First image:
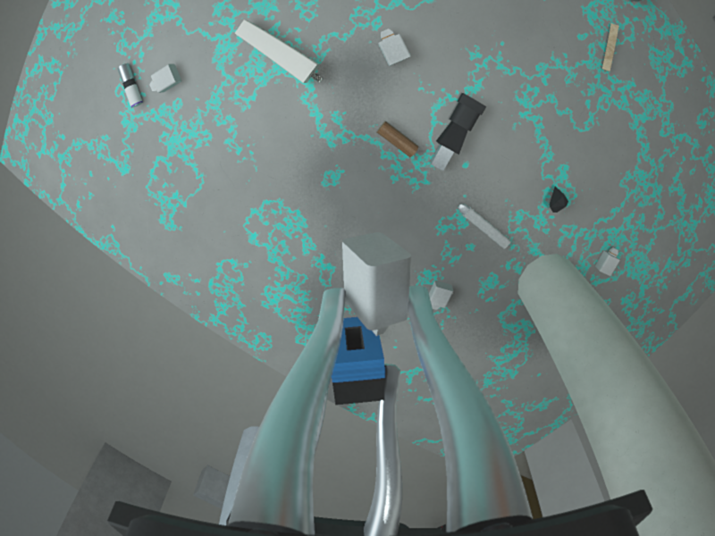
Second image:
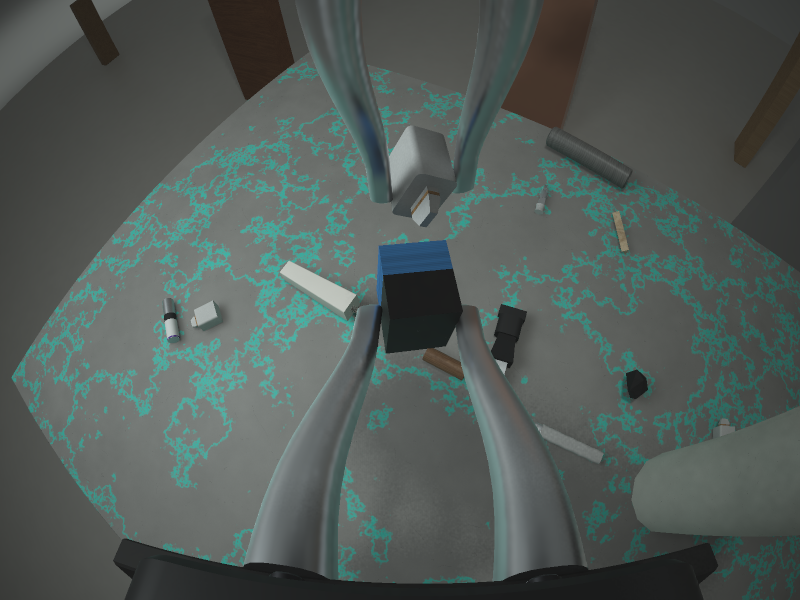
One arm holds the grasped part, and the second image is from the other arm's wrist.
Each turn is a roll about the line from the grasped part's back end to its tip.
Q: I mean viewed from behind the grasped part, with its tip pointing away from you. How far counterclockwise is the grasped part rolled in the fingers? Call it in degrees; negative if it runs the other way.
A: 26.7
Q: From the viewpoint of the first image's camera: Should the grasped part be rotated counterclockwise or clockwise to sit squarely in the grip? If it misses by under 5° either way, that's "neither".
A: clockwise
